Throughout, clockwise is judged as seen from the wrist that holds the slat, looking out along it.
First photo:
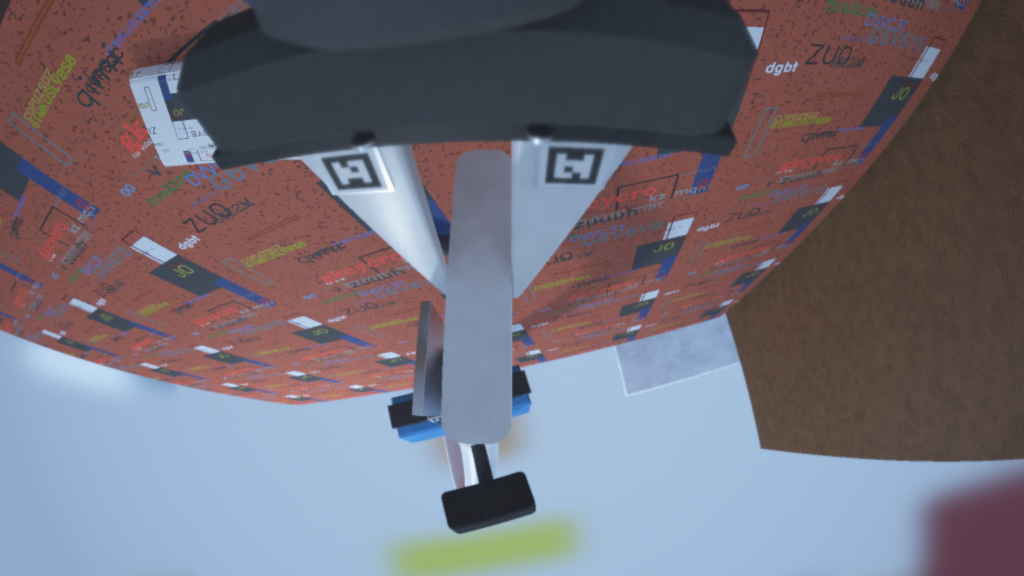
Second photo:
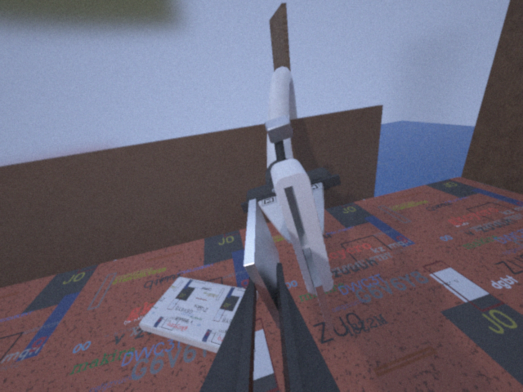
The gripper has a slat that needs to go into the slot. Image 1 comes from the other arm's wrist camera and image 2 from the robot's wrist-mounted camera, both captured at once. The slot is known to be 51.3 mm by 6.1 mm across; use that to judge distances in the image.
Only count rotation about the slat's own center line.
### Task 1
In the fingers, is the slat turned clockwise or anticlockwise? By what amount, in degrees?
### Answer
18° anticlockwise
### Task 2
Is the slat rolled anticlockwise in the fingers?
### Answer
yes
